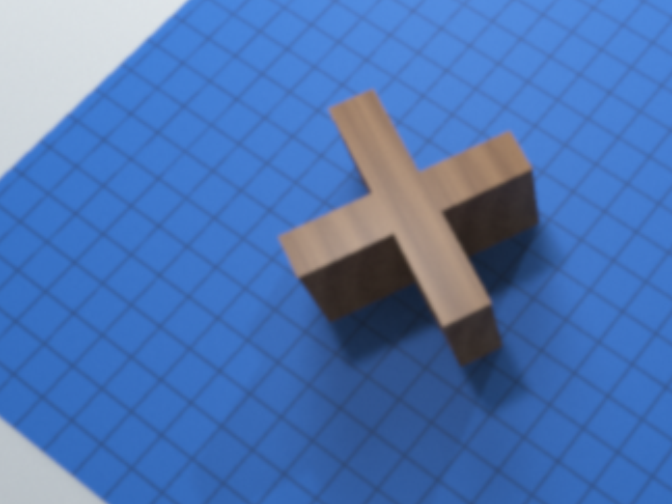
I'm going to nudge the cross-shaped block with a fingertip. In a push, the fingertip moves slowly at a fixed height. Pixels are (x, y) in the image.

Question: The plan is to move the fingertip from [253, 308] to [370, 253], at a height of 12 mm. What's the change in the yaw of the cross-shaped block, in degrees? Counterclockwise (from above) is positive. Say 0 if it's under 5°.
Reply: 0
